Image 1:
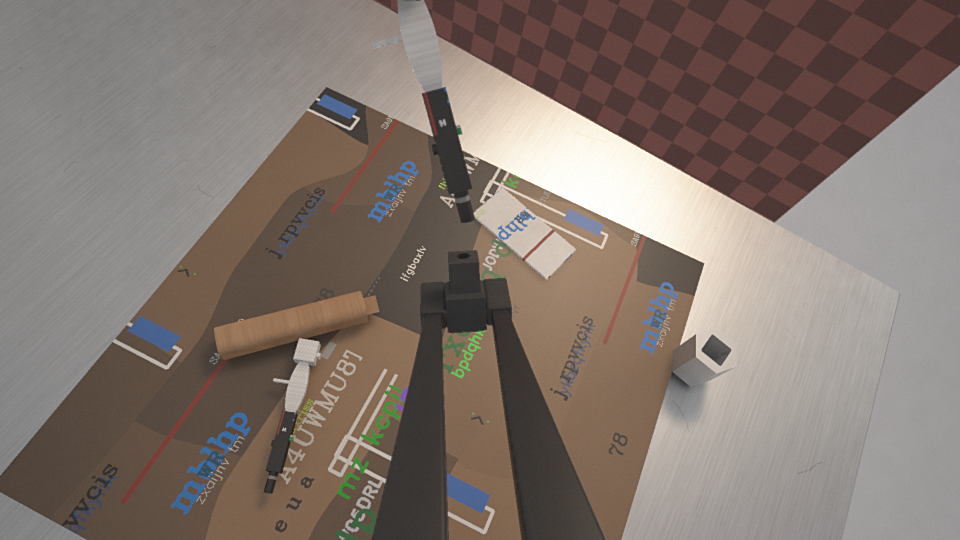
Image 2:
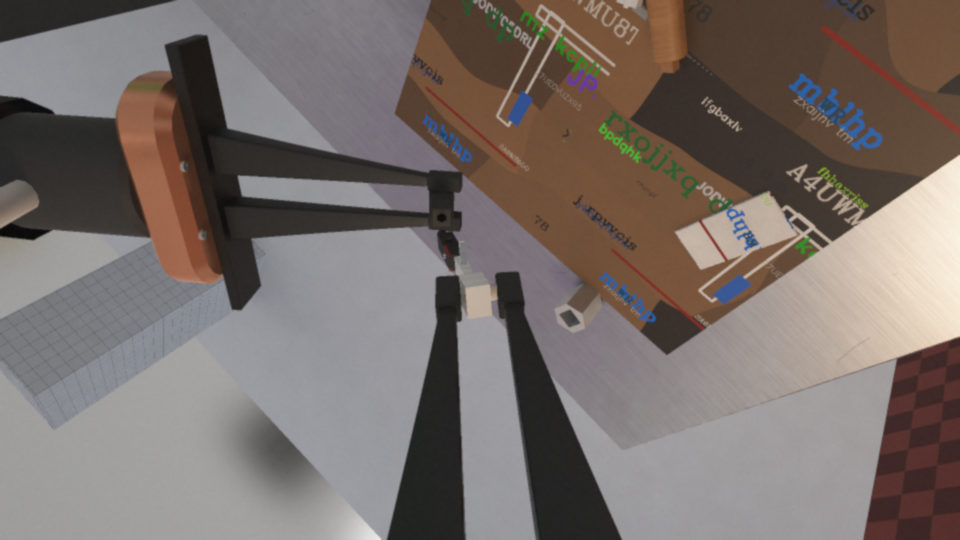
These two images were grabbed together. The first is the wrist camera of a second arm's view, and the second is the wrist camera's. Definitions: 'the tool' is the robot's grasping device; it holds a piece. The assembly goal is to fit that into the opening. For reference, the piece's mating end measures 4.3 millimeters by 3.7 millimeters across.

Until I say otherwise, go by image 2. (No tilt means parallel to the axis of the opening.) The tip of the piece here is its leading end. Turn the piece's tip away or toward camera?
toward
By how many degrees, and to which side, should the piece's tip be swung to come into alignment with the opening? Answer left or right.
9 degrees, right
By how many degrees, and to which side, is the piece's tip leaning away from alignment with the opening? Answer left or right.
9 degrees, left
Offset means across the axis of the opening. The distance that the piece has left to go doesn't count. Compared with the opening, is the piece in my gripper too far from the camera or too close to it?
It's too far from the camera.
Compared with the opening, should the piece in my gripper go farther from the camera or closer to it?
It should go closer to the camera.
